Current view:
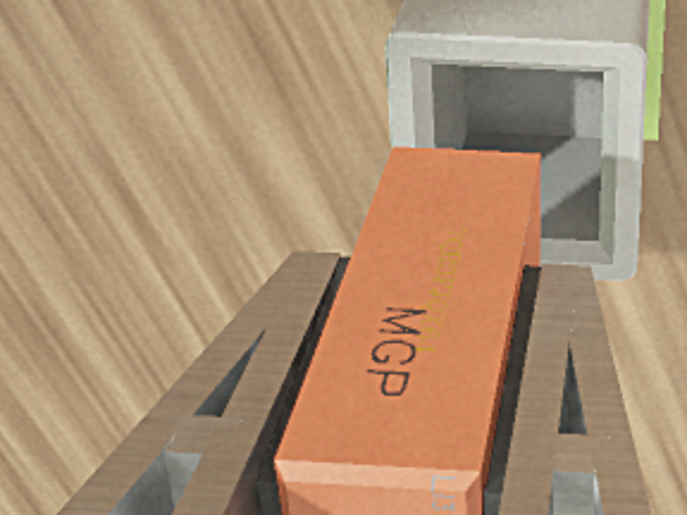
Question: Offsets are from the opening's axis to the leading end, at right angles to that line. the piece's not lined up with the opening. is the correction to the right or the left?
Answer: to the right
